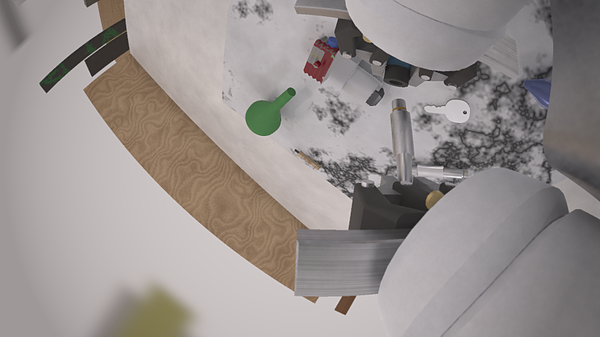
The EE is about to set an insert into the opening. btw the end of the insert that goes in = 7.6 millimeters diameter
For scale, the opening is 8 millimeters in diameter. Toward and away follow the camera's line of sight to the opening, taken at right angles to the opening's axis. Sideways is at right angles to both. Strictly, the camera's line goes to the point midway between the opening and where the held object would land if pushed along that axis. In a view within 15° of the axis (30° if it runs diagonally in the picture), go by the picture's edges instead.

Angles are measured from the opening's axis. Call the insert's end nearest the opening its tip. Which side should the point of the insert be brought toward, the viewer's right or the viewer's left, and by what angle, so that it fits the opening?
The viewer's right, 16.4°
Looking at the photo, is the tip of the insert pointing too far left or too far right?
It's pointing too far left.
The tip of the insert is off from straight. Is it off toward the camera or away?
away
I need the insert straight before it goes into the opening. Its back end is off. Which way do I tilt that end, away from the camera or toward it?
Away from the camera.
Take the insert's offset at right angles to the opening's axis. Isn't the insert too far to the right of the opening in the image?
Yes
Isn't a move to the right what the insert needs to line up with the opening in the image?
No
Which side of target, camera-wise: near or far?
Near.
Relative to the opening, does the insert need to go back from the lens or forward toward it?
Back from the lens, 8 mm.
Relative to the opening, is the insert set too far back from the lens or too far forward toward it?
Too far forward toward the lens, 8 mm.
